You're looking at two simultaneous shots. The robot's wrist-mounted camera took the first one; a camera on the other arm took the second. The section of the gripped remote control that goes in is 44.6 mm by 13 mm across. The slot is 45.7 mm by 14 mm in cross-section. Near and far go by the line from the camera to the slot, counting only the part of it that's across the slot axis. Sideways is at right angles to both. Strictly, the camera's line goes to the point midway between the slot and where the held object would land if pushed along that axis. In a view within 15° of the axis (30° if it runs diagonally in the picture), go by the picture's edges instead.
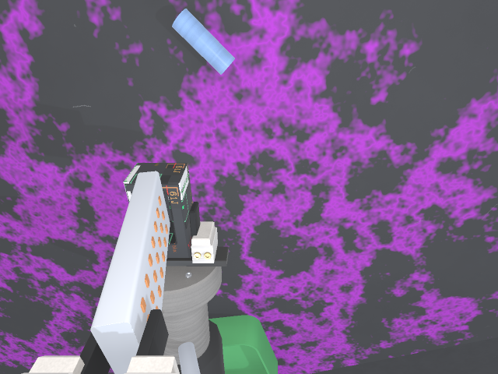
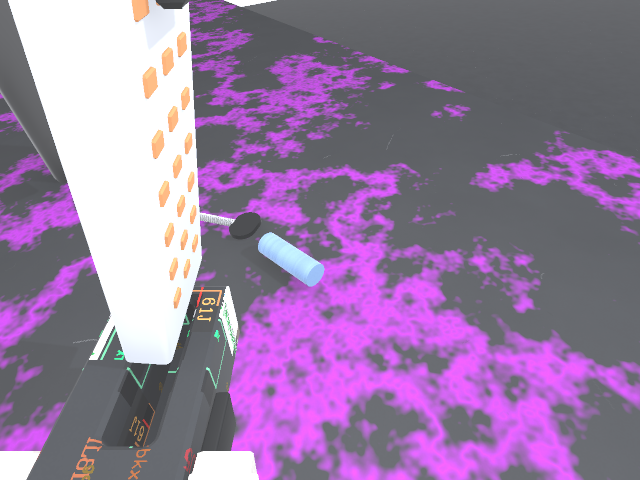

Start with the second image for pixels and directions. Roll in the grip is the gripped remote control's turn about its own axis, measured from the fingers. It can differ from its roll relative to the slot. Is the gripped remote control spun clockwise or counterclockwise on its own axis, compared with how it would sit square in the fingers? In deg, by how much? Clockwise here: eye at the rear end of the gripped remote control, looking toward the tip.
0°
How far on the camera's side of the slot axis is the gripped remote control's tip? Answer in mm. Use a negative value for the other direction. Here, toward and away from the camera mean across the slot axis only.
-16
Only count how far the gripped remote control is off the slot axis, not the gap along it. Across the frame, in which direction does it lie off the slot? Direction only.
right
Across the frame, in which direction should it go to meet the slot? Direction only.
left
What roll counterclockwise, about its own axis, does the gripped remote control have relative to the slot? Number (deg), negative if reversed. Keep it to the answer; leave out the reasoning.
1
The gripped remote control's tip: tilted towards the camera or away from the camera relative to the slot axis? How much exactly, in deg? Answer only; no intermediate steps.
Away, 7°
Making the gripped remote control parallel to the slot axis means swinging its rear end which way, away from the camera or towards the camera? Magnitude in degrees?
Away, 7°
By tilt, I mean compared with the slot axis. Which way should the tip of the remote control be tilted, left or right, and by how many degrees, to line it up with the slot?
Right, 8 degrees
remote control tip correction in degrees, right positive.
8
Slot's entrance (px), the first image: [161, 220]
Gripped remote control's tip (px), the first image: [154, 200]
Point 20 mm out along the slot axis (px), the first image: [153, 239]
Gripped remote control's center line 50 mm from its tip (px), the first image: [144, 255]
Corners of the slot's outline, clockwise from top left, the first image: [146, 193], [166, 193], [176, 244], [157, 244]
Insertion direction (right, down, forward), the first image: [0.01, -0.53, 0.85]
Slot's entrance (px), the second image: [153, 362]
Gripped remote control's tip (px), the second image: [168, 301]
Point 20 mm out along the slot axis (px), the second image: [131, 321]
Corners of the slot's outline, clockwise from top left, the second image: [155, 301], [196, 301], [151, 444], [95, 444]
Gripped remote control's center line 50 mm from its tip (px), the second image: [149, 173]
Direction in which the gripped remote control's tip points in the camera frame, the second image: [-0.17, 0.73, 0.67]
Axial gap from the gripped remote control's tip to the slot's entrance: 4 mm
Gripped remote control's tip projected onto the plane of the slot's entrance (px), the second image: [171, 308]
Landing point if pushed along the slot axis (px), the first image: [156, 197]
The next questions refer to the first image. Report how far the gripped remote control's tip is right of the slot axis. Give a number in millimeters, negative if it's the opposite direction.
-10
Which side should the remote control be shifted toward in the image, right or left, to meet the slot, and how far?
Right, 10 mm
